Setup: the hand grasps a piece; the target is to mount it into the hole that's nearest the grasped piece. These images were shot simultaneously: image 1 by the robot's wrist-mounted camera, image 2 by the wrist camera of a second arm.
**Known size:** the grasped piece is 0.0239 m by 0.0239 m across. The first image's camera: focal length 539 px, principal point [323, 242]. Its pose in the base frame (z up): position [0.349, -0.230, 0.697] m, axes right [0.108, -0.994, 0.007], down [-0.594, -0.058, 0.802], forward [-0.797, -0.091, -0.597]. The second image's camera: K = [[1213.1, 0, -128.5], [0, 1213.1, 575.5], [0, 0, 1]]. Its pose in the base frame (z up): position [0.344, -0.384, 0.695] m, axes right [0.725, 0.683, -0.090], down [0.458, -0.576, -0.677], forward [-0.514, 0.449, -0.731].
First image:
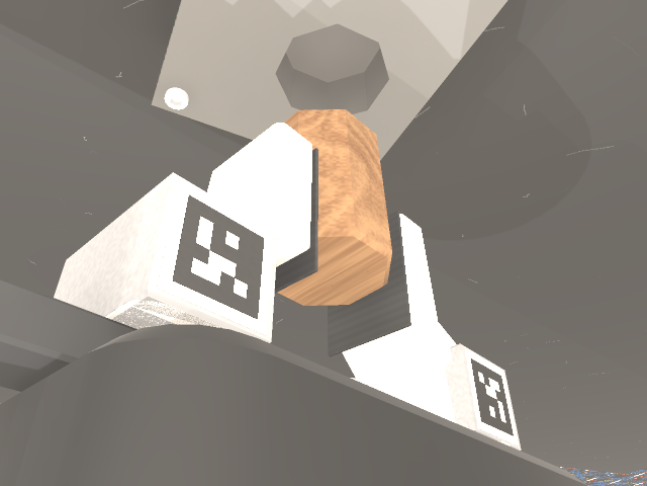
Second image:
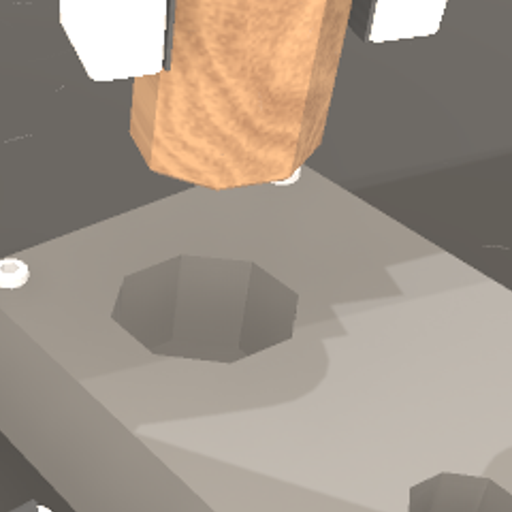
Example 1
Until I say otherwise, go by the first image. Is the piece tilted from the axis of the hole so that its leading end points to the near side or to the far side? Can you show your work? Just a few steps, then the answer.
If it were straight, the piece would be seen about 44° from end-on
It's seen about 42° from end-on
Its tail end leans 44 - 42 = 2° to the near side, so its leading end points to the far side
Final answer: Far side
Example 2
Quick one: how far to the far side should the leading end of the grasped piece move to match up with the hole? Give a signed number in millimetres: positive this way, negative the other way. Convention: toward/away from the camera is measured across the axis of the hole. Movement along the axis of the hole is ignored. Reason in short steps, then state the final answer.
The first image: leading end at [322, 150], hole at [332, 76]
The second image: leading end at [222, 143], hole at [204, 306]
Let g be the gap along the axis, d the offset away from the first image's camera, and s the offset to the right in the first image
s ≈ -2.8 mm
In the first image it looks 15.9 mm out along the axis: 0.59 g + 0.81 d + 0.01 s = 15.9
In the second image it looks -0.5 mm across the axis (right is positive): -0.93 d - 0.36 s = -0.5
Solving: g = 24.8 mm, d = 1.6 mm
Final answer: -1.6
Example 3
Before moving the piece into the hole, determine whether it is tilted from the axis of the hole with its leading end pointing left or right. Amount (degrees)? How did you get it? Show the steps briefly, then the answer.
Leading end at [322, 150]
30 mm back along its center line: [326, 255]
If it were straight, that would be at [322, 258]
The difference has a component of 3.1 px right
At about 5.18 px/mm, that's 3.1 / 5.18 = 0.6 mm
Its tail end leans asin(0.6 / 30) = 1° that way, so its leading end points left
Final answer: 1° left
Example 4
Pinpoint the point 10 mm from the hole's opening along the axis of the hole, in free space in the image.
[333, 102]
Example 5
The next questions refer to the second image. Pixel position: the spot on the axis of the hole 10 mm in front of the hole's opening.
[212, 249]
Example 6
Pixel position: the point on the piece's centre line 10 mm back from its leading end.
[233, 74]
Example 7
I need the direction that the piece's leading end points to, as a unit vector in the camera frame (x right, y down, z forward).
[0.08, 0.65, 0.75]
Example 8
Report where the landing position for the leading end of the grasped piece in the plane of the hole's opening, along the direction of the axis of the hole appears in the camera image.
[203, 293]
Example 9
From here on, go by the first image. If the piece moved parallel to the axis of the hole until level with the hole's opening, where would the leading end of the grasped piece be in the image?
[321, 82]
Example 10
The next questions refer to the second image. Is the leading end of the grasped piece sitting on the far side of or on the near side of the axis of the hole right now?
Far side
